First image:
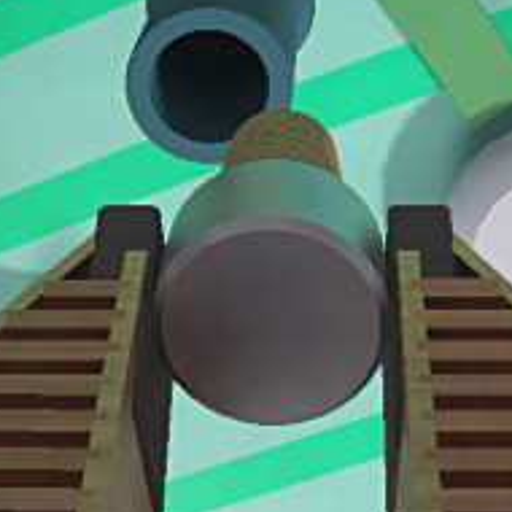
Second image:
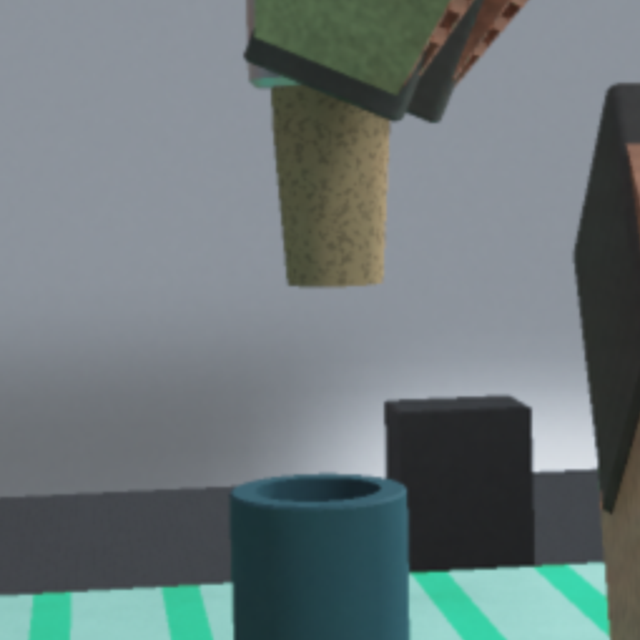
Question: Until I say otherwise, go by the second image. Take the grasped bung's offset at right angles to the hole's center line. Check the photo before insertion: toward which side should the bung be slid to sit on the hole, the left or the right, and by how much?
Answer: The left, 3 mm

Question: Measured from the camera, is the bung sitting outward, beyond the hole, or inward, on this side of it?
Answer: Outward
